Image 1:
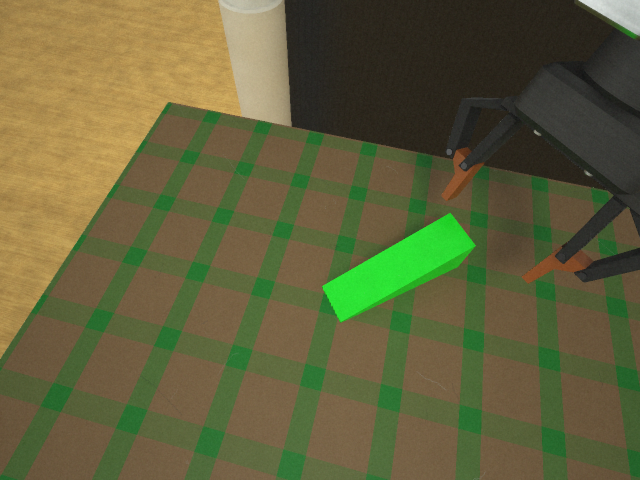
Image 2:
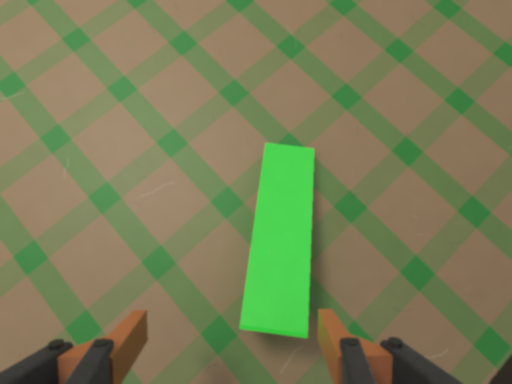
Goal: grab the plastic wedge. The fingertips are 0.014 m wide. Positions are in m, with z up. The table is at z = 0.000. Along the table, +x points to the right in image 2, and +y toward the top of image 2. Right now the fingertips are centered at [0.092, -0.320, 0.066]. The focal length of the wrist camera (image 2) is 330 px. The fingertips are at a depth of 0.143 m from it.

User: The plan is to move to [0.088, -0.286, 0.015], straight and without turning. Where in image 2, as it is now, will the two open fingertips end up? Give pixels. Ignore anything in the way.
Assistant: [171, 254] and [293, 253]

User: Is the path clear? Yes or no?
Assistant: No

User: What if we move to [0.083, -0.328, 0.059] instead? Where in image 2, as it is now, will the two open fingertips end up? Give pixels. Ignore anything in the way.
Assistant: [131, 341] and [295, 340]

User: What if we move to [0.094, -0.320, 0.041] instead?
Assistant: [167, 318] and [312, 317]

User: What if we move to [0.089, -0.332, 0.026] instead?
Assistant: [163, 338] and [299, 338]
